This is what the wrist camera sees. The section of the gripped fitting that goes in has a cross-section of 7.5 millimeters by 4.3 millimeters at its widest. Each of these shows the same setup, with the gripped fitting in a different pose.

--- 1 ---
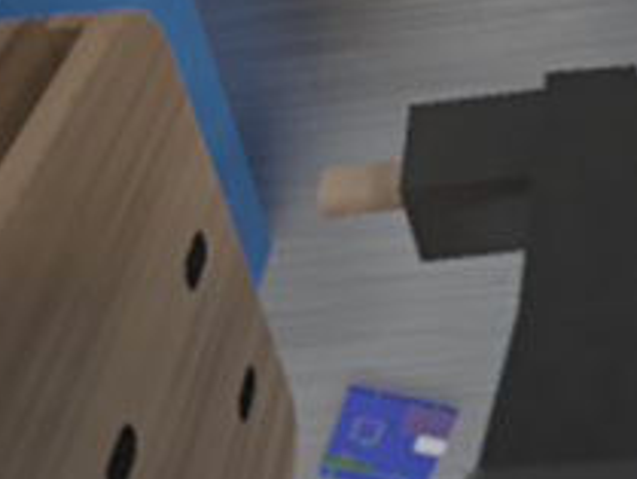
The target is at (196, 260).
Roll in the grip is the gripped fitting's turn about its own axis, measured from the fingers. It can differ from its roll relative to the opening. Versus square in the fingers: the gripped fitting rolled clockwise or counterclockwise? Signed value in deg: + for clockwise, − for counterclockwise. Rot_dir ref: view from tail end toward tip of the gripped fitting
0
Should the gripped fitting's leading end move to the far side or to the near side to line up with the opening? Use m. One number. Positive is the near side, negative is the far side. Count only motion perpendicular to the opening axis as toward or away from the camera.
0.0045
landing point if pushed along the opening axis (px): (208, 200)
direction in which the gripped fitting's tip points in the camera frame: [-0.99, 0.12, 0.08]

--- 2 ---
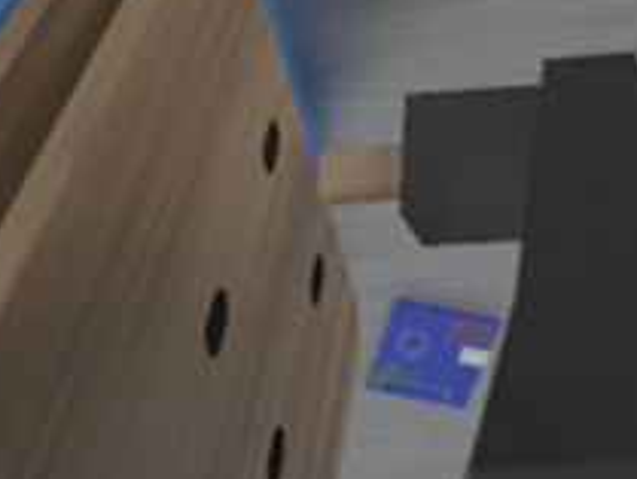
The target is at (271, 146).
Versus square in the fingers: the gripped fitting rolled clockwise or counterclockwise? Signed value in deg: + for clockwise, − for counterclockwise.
-24
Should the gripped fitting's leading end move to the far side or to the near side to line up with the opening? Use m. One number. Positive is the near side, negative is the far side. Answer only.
0.0000
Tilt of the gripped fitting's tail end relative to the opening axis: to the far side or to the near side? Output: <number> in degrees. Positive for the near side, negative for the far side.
2
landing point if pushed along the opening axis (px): (273, 180)
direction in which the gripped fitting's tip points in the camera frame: [-0.99, 0.08, 0.11]

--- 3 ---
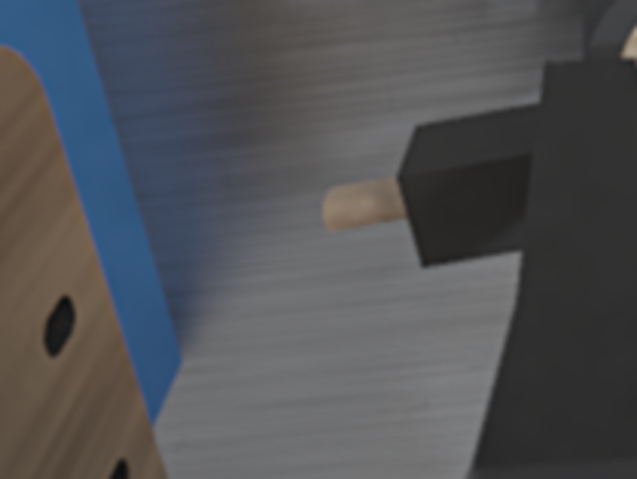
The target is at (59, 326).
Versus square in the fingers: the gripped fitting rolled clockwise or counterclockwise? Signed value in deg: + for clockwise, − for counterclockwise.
18
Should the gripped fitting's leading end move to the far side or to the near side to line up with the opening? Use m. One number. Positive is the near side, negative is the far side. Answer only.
0.0153
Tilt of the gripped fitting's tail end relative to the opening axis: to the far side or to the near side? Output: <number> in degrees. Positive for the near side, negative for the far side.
4
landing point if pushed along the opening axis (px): (115, 226)
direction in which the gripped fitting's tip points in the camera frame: [-0.98, 0.19, 0.11]

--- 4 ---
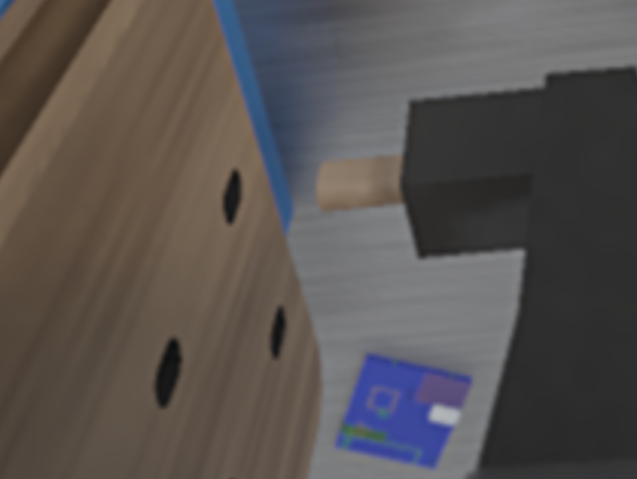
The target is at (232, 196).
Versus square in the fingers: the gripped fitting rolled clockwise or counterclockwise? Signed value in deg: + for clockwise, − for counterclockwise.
0
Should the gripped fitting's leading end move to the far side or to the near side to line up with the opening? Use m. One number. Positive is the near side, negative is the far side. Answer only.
-0.0024
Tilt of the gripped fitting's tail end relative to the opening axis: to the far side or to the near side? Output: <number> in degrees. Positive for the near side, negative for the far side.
-1
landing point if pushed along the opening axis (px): (226, 192)
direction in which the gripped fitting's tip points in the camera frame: [-0.99, 0.10, 0.06]

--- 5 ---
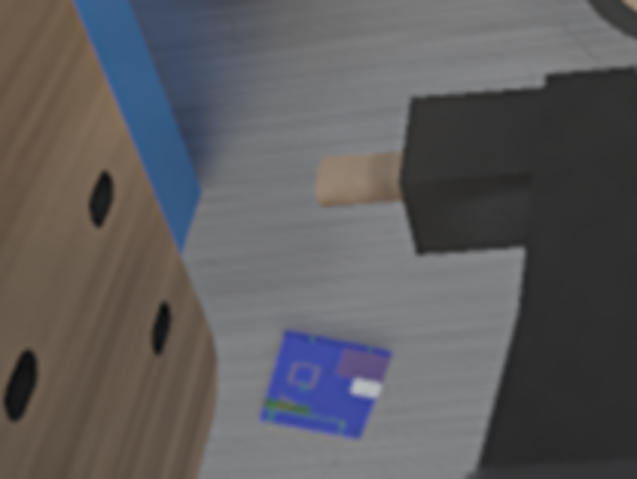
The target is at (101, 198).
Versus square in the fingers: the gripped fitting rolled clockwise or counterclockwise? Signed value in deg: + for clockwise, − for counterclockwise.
0
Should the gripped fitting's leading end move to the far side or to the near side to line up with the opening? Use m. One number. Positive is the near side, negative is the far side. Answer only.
0.0000
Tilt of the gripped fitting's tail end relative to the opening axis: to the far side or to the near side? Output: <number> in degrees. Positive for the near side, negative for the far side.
0
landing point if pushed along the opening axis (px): (101, 198)
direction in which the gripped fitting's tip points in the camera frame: [-0.99, 0.08, 0.06]
